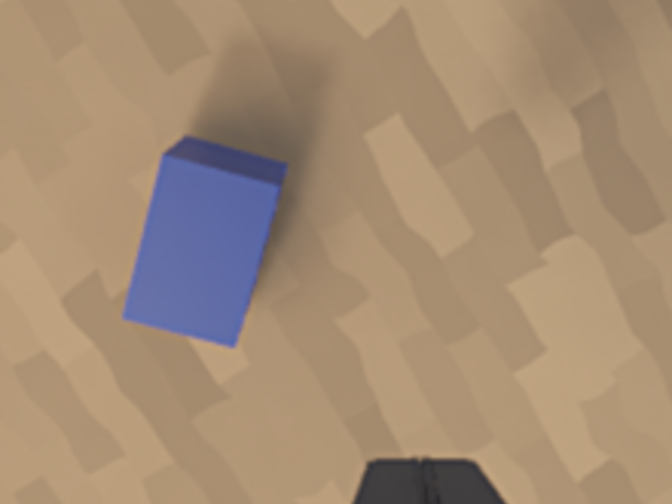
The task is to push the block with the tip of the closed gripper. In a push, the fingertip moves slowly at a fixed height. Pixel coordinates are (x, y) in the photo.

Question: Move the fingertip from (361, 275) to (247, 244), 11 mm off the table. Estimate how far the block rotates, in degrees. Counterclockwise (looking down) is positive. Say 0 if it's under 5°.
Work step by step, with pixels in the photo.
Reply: In the photo, it goes mostly left.
The center of mass is at (209, 237).
The push's line passes through the center of mass.
Pushing left, through the center of mass, slides it with almost no turn.
Answer: 0
